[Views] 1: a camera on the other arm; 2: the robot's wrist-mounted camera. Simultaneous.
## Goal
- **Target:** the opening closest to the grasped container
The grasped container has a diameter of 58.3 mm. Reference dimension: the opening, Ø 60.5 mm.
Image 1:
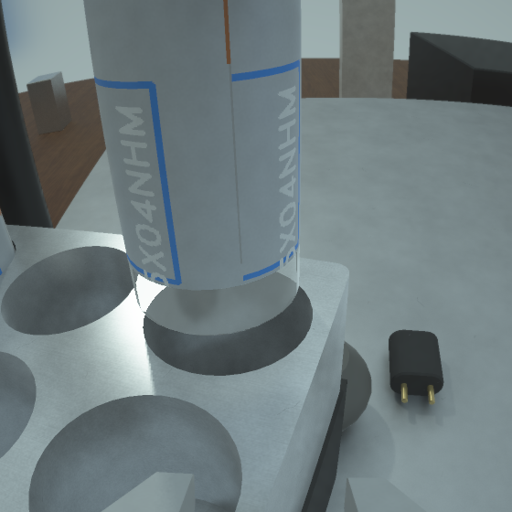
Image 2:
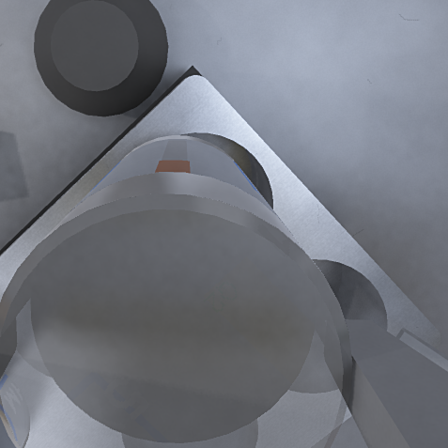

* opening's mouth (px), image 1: (226, 313)
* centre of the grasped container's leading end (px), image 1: (217, 285)
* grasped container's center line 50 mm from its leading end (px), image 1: (204, 153)
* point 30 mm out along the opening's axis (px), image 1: (218, 240)
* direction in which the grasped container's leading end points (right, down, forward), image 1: [0.03, 0.74, 0.68]
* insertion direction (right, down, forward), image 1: [0.05, 0.72, 0.69]
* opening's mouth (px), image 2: (198, 206)
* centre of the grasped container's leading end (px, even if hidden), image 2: (177, 208)
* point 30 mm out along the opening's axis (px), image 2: (201, 227)
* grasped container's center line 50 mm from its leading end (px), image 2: (175, 243)
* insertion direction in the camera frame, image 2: [0.04, -0.18, 0.98]
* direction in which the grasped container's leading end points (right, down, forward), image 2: [0.05, -0.15, 0.99]
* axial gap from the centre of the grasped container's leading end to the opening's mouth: 6.5 mm
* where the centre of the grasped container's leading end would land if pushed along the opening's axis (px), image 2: (177, 205)
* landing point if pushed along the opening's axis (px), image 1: (219, 300)

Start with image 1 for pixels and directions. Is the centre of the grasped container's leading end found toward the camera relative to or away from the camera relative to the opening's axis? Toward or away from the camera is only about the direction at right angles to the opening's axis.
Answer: away

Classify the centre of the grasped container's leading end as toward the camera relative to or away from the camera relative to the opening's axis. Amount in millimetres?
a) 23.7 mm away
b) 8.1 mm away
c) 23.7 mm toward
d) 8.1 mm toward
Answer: b

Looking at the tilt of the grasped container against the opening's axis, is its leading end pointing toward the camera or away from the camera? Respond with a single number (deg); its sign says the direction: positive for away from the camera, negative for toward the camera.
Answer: -1

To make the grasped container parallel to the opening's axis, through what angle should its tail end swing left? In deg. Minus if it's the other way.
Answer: +1

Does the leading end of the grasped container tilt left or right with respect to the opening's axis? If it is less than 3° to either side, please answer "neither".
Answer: neither

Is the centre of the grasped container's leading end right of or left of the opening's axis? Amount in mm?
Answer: left, 2.2 mm

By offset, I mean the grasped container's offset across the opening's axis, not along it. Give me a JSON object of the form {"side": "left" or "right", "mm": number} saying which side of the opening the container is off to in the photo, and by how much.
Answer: {"side": "left", "mm": 2.2}

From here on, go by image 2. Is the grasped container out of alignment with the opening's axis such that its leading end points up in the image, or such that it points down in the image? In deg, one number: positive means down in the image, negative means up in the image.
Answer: +2

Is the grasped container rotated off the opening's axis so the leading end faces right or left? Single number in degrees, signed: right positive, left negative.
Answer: +1
